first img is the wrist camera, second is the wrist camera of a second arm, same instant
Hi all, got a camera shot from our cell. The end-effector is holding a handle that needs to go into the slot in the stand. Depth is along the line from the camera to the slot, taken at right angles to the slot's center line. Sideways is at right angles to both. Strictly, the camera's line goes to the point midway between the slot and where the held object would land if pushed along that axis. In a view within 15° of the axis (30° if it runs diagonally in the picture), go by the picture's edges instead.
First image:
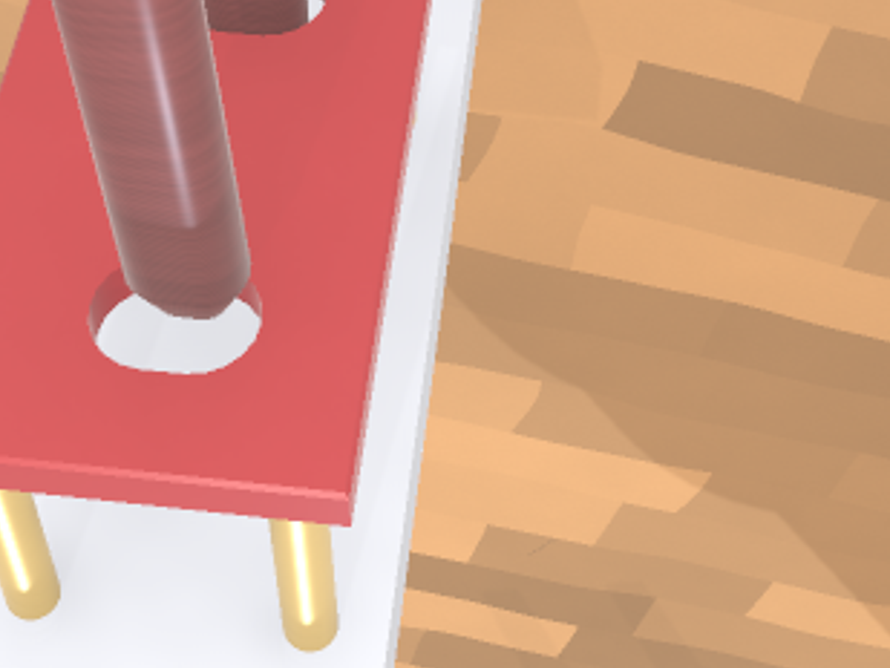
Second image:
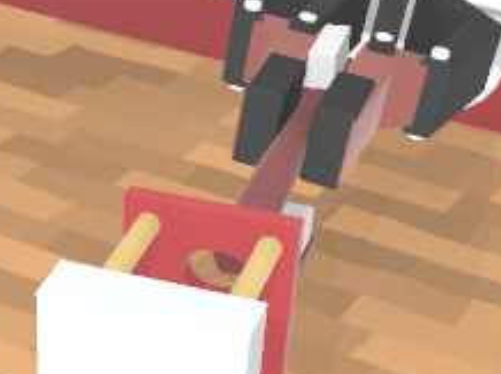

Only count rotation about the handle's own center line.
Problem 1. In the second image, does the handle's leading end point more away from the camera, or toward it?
toward

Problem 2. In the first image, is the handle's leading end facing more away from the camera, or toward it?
away

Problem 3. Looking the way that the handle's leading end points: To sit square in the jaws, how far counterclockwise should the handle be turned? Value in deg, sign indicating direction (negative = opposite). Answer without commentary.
9
